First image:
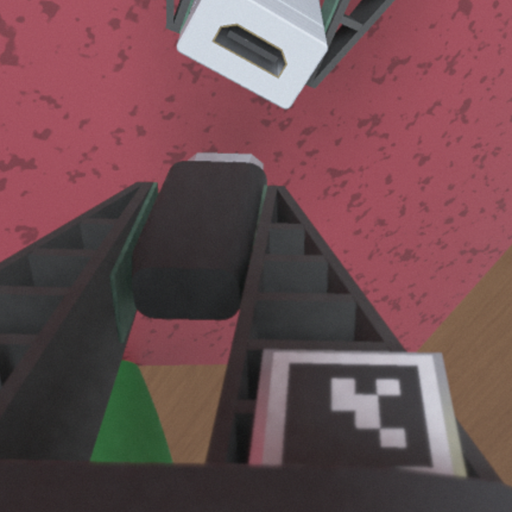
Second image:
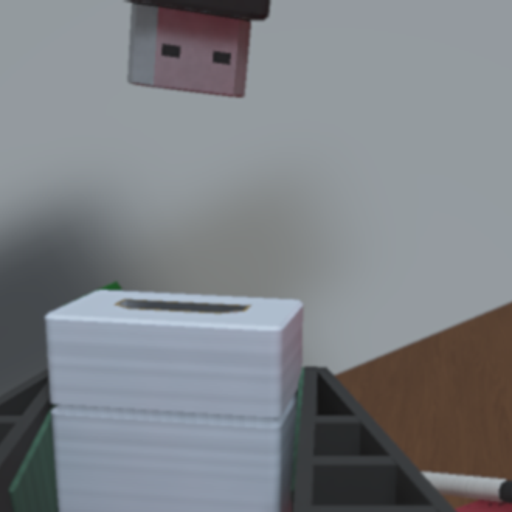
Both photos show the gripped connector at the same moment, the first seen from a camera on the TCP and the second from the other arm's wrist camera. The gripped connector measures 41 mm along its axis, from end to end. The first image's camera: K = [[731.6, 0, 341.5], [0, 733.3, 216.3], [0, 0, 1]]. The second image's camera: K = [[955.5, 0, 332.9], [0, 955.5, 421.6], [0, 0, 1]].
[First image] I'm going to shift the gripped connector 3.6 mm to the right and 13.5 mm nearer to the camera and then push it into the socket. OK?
Not yet. Tilt the gripped connector's back end 4.7° to the right and 4.1° further from the camera, pivoting on its leading end. Twist it 30.7° clockwise, as seen from its back end. Then make that move, and guide it straight in.
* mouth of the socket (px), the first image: (252,48)
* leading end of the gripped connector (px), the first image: (225,164)
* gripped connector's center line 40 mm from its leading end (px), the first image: (187,290)
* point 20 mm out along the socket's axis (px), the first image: (250,89)
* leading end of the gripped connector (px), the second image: (188,91)
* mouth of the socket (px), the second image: (180,306)
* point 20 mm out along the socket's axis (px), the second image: (177,124)
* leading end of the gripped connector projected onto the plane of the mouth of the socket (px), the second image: (192,286)
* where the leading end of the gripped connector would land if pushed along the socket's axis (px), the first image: (230,107)
